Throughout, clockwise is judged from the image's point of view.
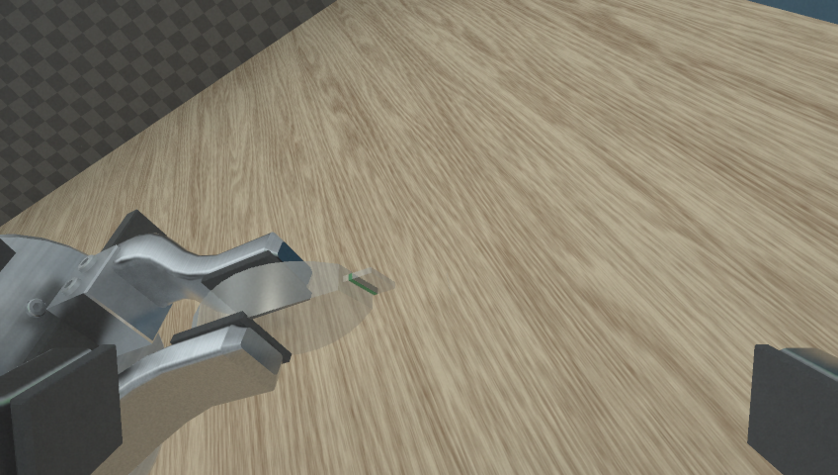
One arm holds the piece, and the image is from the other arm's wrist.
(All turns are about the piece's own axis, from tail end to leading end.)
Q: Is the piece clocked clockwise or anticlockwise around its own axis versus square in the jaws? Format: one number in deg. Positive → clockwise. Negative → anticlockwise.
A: -18
